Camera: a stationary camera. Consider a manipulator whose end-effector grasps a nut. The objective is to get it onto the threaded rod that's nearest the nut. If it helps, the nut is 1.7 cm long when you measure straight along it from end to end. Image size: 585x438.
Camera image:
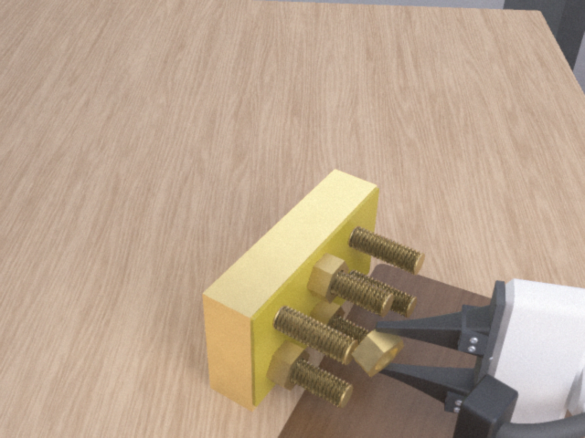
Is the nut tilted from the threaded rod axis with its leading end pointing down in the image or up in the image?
Up
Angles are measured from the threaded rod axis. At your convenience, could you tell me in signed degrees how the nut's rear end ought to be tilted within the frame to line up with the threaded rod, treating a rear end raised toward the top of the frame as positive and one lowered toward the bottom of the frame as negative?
+20°
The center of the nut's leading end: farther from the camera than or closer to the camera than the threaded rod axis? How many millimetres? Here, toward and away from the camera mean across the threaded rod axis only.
Hard to tell from this view: somewhere between 5 mm closer and 6 mm farther. A closer look or another angle would help.
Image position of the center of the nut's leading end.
[369, 341]
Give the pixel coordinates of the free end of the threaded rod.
[351, 352]
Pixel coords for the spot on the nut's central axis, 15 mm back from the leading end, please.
[384, 356]
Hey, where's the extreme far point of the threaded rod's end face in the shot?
[355, 354]
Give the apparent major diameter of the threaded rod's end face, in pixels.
26 px
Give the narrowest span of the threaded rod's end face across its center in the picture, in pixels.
7 px
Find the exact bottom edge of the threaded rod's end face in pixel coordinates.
[346, 364]
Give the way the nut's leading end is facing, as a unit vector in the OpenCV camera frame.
[-0.64, -0.64, 0.43]
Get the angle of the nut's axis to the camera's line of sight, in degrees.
76 degrees
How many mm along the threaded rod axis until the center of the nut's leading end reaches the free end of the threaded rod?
8 mm
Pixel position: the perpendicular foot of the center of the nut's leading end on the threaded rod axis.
[361, 357]
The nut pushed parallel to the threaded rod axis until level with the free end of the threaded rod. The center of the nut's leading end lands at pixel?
[360, 336]
